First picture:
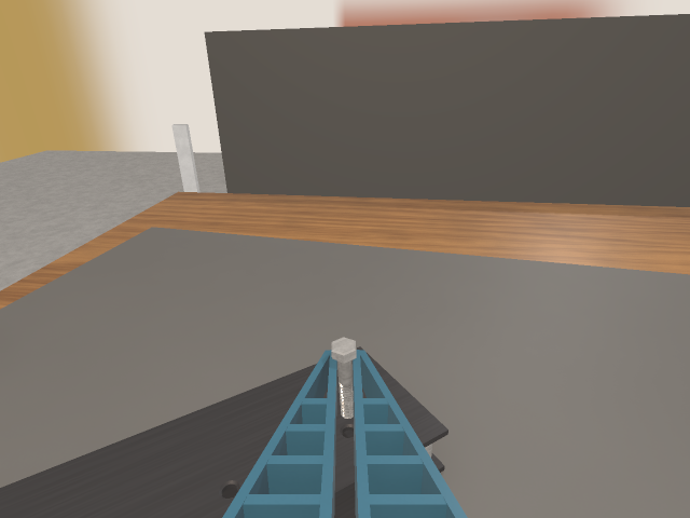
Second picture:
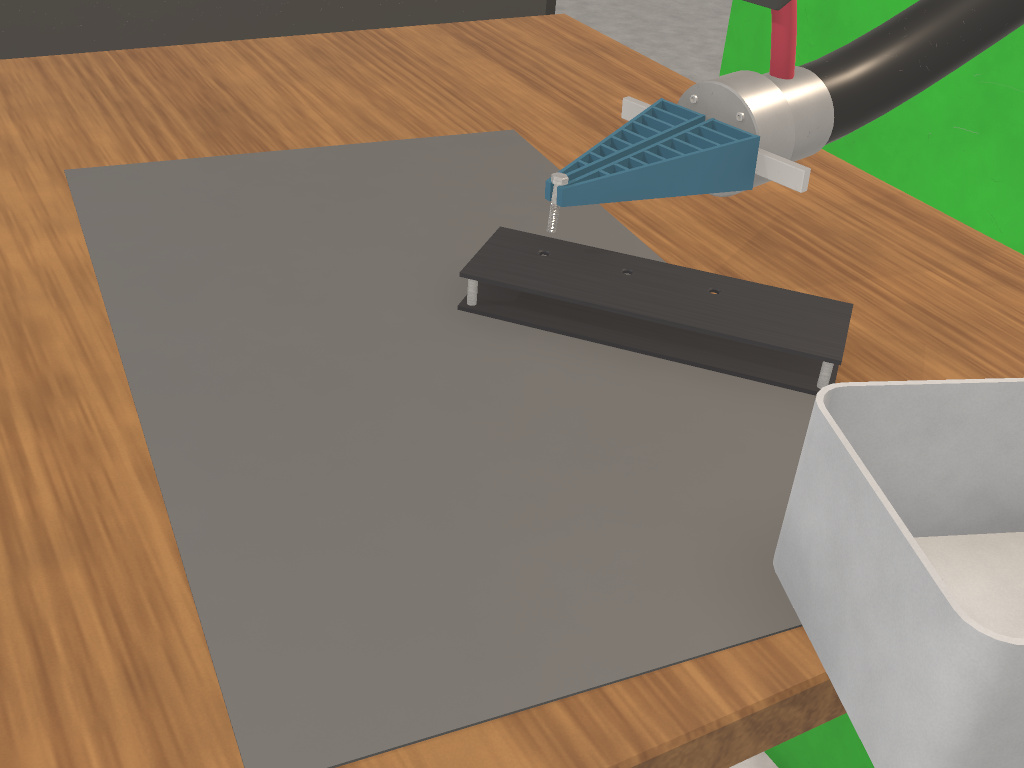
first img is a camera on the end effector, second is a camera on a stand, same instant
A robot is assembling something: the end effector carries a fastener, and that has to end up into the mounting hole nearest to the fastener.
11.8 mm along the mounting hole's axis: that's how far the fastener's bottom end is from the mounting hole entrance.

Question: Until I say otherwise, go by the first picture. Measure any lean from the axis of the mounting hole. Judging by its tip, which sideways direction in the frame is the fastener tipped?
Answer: Right

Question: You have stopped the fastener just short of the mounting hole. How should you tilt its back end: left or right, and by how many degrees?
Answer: Right, 2°

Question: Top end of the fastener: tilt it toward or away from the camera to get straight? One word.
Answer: away

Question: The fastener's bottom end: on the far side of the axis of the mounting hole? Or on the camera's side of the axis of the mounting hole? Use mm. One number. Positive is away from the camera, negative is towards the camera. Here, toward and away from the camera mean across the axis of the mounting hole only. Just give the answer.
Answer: -3

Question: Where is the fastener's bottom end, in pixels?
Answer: (348, 413)

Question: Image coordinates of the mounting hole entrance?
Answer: (348, 431)

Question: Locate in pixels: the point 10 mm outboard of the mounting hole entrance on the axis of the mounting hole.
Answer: (348, 410)

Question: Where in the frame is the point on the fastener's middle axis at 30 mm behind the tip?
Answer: (343, 346)

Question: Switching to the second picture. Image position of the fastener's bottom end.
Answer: (551, 230)

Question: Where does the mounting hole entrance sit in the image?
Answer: (544, 252)

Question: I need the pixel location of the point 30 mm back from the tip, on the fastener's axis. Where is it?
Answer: (560, 176)

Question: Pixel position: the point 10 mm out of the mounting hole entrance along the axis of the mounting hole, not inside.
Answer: (545, 235)

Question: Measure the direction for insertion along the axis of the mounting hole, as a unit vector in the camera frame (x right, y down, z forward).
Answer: [-0.07, 0.84, 0.54]

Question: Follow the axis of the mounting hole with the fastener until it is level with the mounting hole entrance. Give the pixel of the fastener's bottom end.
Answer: (549, 251)

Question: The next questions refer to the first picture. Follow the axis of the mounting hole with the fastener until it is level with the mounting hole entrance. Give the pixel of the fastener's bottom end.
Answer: (348, 438)

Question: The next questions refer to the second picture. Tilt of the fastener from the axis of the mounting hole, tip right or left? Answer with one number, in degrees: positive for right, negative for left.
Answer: -3

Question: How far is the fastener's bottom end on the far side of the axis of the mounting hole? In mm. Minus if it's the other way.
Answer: 2

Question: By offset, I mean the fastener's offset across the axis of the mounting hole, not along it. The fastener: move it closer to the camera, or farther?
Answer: Closer
